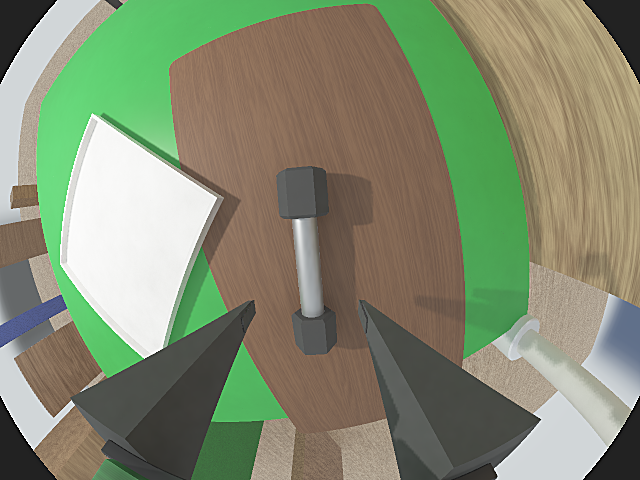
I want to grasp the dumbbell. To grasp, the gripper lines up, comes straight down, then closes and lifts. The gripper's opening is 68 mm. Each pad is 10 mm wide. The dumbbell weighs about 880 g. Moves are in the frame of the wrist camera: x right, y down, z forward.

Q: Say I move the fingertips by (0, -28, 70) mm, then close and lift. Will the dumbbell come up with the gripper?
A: No.

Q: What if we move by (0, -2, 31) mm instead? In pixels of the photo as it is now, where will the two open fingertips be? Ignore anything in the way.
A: (265, 292) and (351, 292)

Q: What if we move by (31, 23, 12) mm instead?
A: (303, 332) and (394, 327)
